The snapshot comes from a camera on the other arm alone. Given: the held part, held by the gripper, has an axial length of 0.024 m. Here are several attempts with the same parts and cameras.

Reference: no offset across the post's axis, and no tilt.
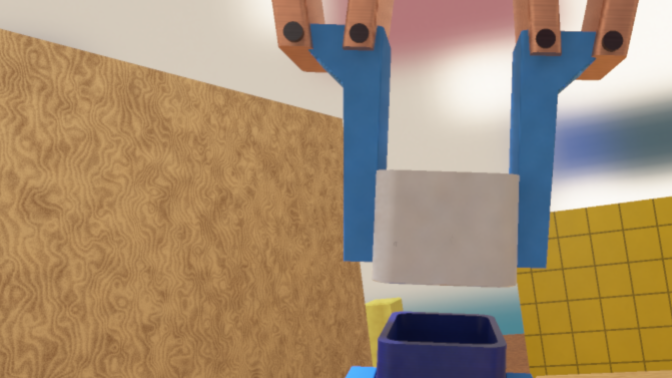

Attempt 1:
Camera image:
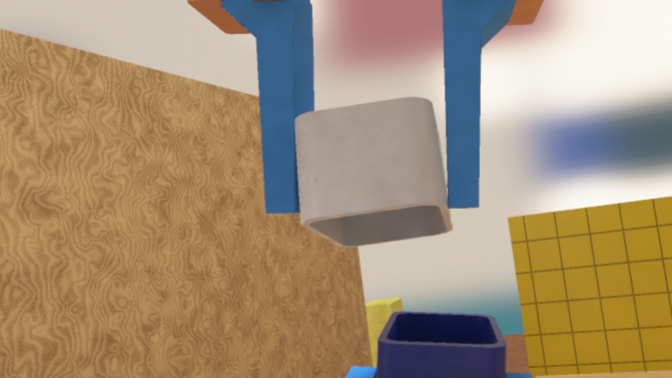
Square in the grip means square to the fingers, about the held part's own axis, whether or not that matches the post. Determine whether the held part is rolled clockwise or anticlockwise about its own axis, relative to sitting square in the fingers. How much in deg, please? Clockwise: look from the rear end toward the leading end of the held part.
3° clockwise

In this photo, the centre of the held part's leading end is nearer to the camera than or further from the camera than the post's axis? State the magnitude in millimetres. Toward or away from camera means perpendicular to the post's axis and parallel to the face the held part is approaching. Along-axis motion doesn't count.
2 mm nearer

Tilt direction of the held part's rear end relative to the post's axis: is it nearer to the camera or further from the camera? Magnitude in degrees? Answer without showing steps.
12° further

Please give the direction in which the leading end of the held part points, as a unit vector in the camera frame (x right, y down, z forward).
[0.13, 0.96, -0.27]

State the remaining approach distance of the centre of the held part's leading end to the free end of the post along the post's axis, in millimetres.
24 mm

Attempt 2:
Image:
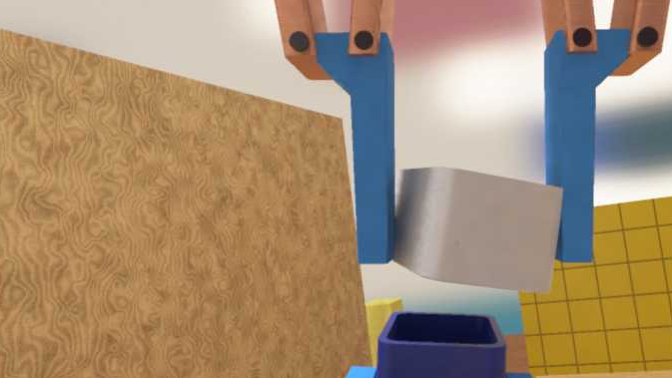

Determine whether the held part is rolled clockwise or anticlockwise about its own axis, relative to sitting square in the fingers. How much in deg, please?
20° anticlockwise

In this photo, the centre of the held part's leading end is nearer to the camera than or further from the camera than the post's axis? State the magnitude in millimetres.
3 mm further

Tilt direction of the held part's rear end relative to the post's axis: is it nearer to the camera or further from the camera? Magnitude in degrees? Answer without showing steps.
0°

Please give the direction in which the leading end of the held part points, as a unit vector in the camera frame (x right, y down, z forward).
[-0.15, 0.99, -0.07]

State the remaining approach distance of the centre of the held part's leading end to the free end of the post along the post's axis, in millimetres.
13 mm

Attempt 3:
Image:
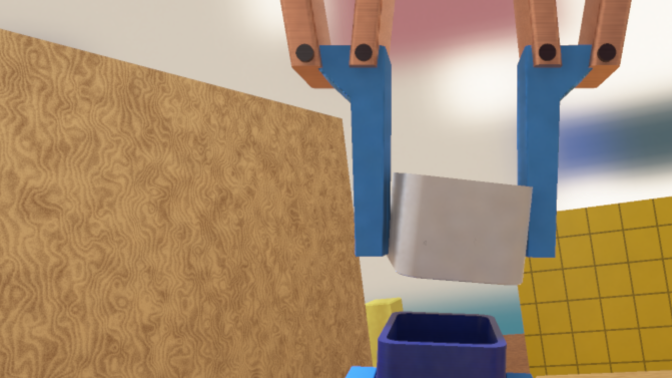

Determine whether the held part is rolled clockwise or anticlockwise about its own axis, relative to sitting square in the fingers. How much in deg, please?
11° anticlockwise

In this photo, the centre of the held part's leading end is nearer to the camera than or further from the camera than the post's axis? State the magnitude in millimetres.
15 mm further

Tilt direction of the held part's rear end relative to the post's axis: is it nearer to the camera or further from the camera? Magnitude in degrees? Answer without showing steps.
3° nearer

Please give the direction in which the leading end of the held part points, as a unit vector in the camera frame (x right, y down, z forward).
[-0.11, 0.99, -0.01]

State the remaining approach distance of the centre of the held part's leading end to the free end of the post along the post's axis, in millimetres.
13 mm

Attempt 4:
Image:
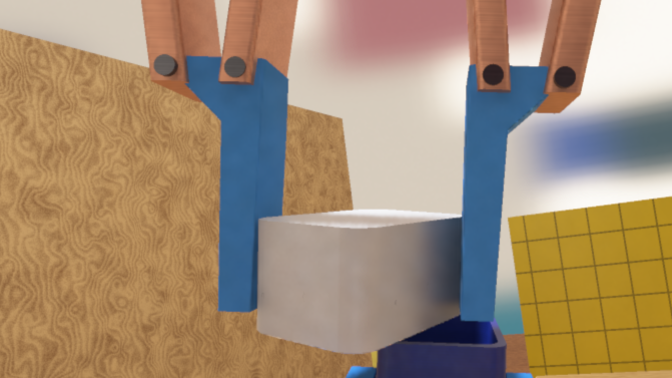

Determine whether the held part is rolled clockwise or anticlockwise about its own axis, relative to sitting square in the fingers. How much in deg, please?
31° clockwise

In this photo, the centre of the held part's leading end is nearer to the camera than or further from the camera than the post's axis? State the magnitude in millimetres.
7 mm nearer

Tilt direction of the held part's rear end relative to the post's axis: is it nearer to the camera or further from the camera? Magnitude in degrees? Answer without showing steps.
4° nearer

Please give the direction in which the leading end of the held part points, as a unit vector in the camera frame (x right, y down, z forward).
[-0.02, 1.00, 0.01]

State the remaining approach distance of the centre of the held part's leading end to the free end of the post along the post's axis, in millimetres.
2 mm

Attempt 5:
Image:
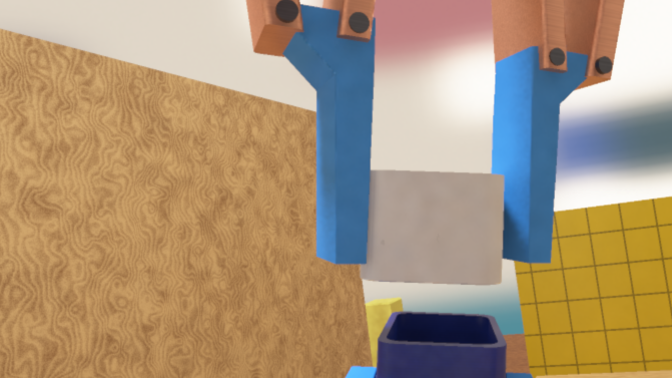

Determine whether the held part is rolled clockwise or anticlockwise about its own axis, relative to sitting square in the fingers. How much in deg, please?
24° clockwise

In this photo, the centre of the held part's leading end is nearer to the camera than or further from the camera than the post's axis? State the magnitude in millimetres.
2 mm further

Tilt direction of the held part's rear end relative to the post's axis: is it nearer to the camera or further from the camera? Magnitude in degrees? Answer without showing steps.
0°

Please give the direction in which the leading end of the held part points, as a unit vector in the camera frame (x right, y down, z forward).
[-0.03, 1.00, -0.07]

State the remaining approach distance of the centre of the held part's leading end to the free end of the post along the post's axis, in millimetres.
13 mm

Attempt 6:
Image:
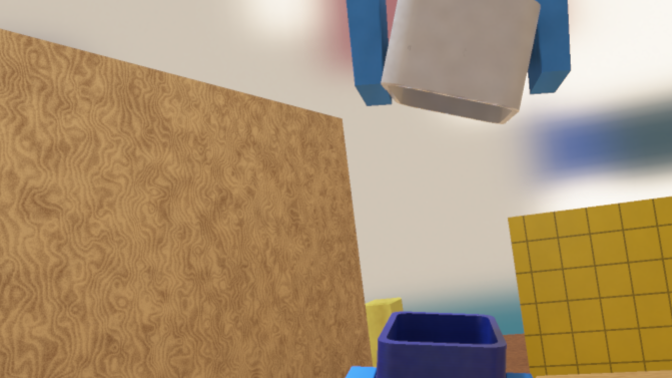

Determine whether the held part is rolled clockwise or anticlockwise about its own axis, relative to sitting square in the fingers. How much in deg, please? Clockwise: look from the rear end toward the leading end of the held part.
1° clockwise

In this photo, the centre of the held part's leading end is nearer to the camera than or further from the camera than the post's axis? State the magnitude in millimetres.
0 mm

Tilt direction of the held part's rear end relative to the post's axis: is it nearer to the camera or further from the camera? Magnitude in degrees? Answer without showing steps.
5° nearer

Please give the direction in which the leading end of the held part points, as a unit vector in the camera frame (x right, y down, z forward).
[-0.20, 0.98, 0.01]

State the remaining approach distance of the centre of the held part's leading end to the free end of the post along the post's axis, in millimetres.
55 mm

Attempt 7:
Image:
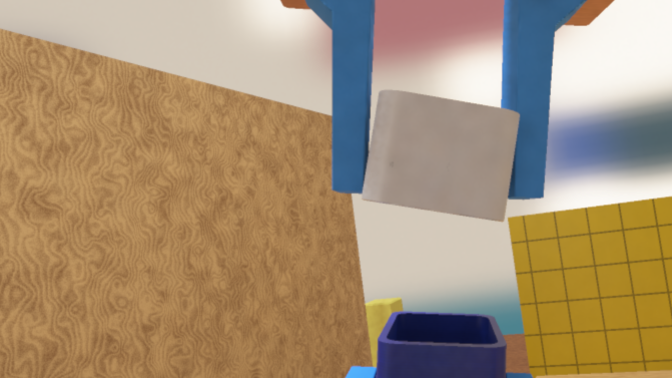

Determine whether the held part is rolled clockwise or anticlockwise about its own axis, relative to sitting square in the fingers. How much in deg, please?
0°

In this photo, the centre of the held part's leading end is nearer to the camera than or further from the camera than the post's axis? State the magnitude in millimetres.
1 mm nearer

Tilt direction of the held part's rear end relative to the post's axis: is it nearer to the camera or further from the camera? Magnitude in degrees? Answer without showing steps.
0°

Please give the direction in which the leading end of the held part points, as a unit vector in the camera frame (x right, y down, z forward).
[-0.15, 0.99, -0.06]

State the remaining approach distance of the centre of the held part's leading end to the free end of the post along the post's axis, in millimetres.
29 mm
